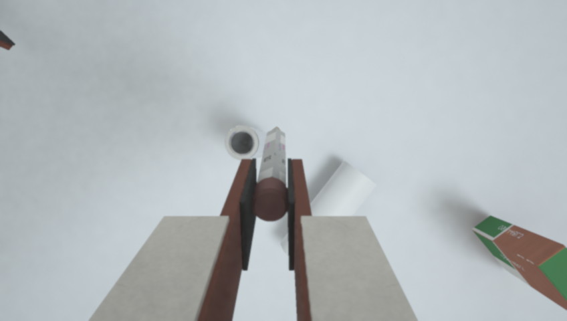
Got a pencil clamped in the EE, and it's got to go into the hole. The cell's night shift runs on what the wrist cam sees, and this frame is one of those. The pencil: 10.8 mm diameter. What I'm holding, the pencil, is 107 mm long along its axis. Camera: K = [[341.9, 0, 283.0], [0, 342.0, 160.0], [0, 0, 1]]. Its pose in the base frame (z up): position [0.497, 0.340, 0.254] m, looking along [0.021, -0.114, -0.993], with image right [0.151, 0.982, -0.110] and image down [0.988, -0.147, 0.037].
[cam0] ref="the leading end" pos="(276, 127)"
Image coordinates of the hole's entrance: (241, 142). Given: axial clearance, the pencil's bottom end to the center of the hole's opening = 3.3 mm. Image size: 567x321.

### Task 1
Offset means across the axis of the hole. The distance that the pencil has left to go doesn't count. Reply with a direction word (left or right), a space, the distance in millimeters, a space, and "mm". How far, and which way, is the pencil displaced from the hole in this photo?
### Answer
right 21.9 mm

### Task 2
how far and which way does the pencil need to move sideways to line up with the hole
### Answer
21.9 mm left

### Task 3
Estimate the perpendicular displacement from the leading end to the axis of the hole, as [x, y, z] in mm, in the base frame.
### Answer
[5.5, -23.0, 0.0]

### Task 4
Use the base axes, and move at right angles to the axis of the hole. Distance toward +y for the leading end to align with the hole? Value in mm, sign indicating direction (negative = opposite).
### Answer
-23.0

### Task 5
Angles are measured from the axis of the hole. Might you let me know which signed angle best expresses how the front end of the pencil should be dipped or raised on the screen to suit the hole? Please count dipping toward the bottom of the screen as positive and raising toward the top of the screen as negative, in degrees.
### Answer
+16°

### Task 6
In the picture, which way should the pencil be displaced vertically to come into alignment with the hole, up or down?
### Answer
Down

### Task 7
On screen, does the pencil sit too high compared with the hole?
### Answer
Yes

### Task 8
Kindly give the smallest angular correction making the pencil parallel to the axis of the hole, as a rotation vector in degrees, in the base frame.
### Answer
[4, -16, 0]

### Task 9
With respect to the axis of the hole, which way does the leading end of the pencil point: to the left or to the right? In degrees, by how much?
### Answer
left, 6°

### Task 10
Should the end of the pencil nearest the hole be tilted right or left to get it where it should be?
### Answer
right
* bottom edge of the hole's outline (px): (241, 154)
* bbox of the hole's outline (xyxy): [230, 131, 252, 154]
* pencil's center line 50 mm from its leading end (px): (274, 151)
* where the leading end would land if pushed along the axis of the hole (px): (277, 127)
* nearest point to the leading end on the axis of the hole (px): (240, 142)
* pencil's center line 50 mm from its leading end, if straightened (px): (262, 120)
